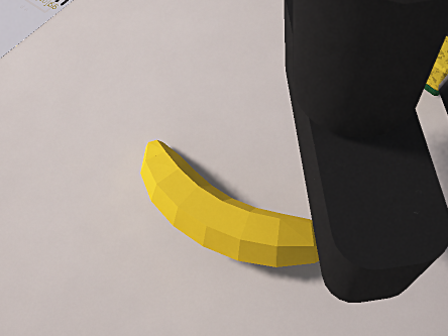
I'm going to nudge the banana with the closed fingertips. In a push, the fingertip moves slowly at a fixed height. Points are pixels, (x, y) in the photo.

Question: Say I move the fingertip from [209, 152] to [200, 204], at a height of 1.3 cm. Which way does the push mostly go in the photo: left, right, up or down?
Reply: down

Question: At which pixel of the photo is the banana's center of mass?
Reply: [223, 213]

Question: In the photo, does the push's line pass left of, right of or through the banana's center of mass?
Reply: Left of it

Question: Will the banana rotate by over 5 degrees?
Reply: Yes
